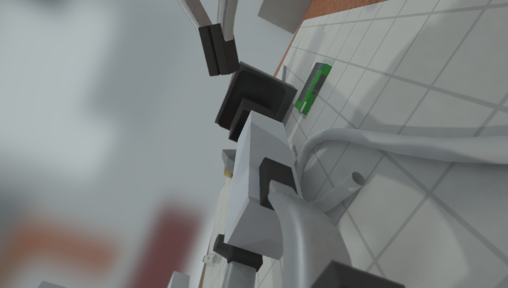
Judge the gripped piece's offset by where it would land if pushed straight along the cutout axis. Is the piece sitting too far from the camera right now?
No
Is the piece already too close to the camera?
Yes
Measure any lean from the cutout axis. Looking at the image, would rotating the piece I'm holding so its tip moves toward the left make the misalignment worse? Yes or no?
No
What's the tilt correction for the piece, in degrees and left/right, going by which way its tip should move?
3° left
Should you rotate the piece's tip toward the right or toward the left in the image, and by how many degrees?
Toward the left, 3°
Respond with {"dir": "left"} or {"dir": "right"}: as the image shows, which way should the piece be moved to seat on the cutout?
{"dir": "left"}
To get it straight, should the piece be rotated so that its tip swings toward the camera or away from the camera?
Away from the camera
